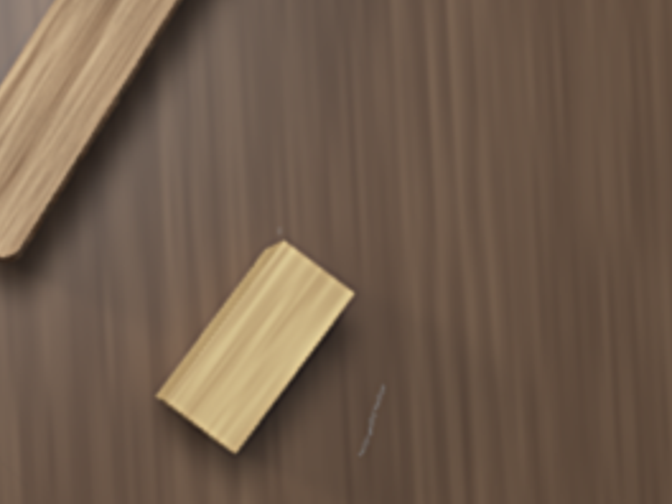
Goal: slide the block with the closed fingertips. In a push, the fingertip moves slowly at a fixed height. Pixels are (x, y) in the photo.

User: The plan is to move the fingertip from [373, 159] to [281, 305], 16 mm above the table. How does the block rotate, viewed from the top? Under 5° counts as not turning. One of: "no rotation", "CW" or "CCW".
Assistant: no rotation
